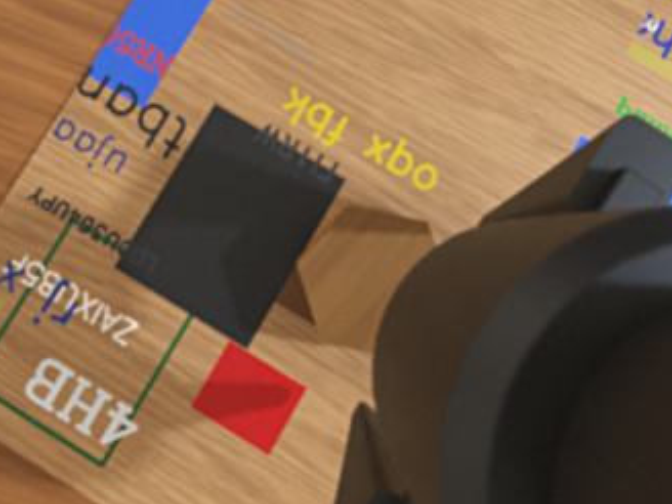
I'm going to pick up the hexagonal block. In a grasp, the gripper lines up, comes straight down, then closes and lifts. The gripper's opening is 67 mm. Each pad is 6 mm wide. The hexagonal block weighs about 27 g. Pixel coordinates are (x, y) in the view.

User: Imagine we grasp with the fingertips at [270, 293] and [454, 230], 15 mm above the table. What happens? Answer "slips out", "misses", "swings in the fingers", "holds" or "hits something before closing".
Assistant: holds
